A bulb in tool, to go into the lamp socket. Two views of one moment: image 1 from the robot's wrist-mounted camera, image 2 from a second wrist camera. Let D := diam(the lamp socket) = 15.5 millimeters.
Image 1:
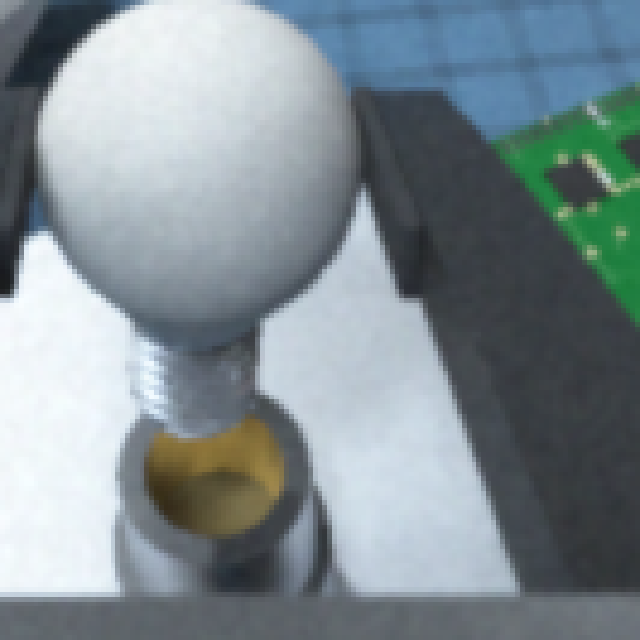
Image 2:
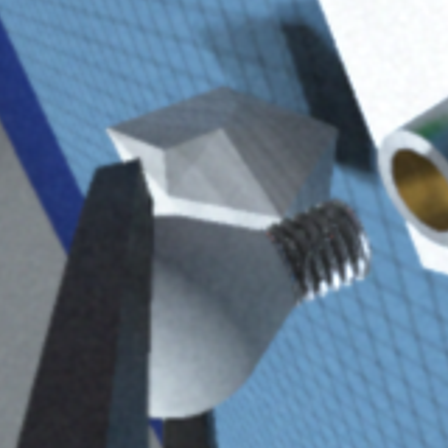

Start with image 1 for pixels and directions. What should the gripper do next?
Swing the bulb's tail end 6° left and 7° closer to the camera, pivoting on its leading end. Shift the bulb 1 mm right and 2 mm closer to the camera. Then slide it straight in.
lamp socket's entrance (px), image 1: (213, 469)
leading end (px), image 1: (193, 386)
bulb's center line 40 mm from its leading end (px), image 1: (199, 96)
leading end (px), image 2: (351, 236)
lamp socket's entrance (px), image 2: (423, 190)
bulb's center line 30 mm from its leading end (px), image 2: (180, 310)
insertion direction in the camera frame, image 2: [0.84, -0.51, 0.20]
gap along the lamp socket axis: 14 mm
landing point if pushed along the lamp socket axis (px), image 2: (417, 193)
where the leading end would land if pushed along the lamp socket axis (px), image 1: (201, 455)

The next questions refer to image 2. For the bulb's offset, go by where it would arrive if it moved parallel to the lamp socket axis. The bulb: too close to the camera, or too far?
Too far

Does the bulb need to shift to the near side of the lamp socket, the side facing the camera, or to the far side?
near
